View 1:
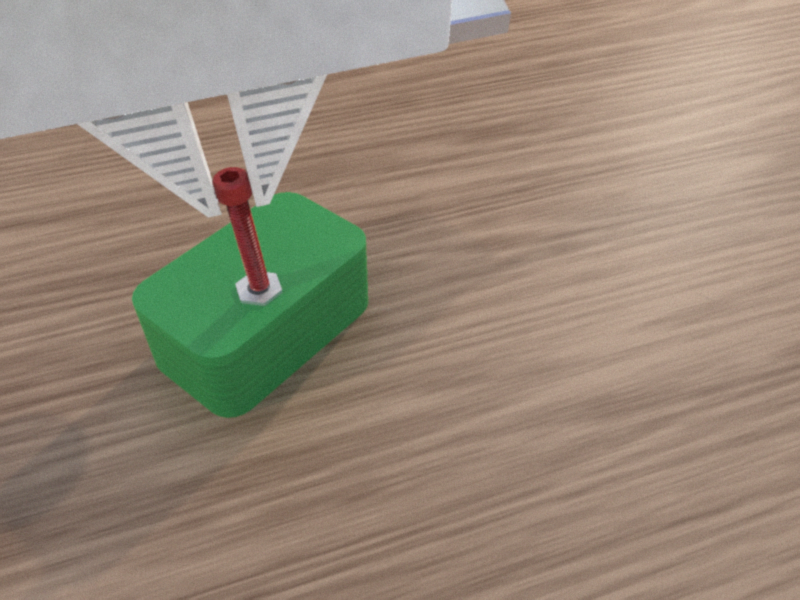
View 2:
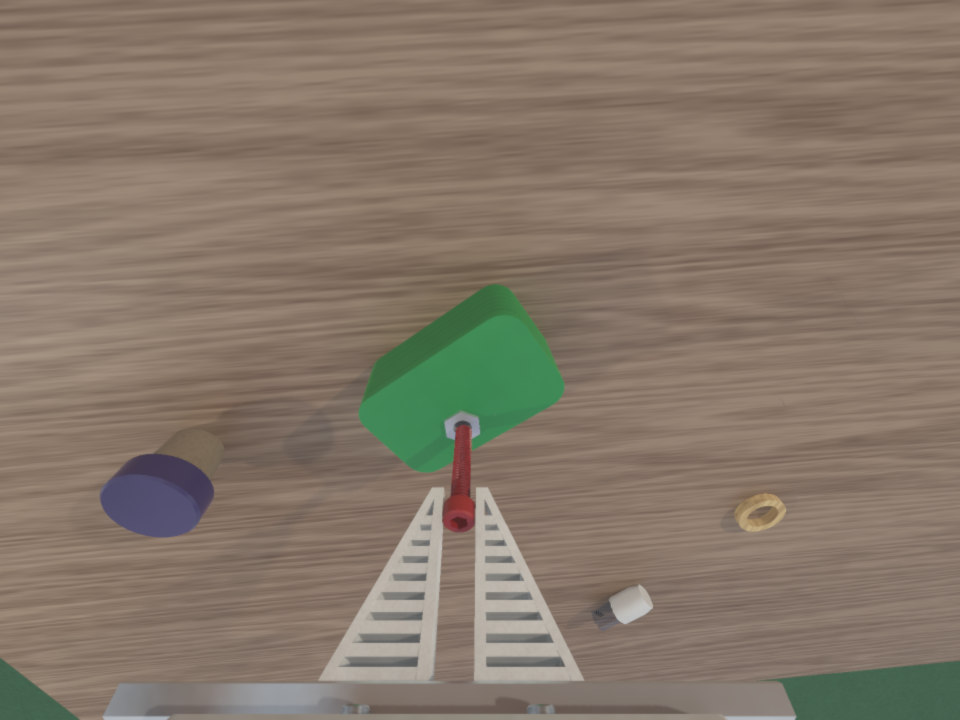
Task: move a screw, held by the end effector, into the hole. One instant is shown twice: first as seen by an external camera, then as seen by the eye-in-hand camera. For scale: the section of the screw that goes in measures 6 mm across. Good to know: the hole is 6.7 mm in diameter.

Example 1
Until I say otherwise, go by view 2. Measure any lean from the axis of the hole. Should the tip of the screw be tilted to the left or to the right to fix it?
The tip should be tilted to the left.
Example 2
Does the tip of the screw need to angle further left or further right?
Further left
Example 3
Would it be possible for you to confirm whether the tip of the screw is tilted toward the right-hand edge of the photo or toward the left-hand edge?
It is tilted toward the right-hand edge.
